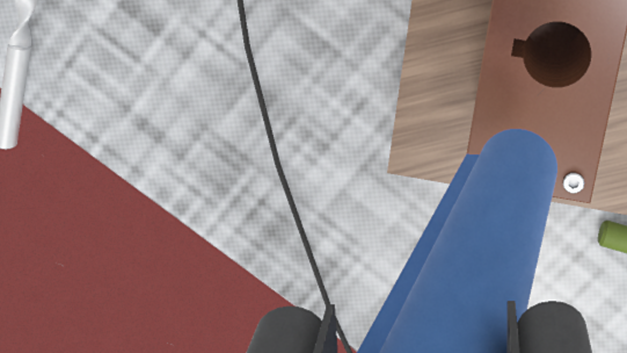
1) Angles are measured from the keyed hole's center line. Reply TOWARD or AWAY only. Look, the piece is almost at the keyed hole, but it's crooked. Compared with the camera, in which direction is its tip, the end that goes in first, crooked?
AWAY
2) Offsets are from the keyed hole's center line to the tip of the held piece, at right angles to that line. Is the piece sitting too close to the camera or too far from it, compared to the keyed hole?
Too far
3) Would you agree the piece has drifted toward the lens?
No
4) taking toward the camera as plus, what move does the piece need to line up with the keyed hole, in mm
+15 mm
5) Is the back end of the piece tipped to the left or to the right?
left
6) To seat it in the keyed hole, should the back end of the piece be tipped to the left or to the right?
right
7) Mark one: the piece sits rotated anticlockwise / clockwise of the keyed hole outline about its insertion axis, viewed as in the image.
anticlockwise
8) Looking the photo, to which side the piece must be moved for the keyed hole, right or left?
Right
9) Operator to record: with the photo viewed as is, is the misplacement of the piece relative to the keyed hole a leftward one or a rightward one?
Leftward
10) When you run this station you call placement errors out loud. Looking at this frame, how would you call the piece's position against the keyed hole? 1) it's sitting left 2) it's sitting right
1
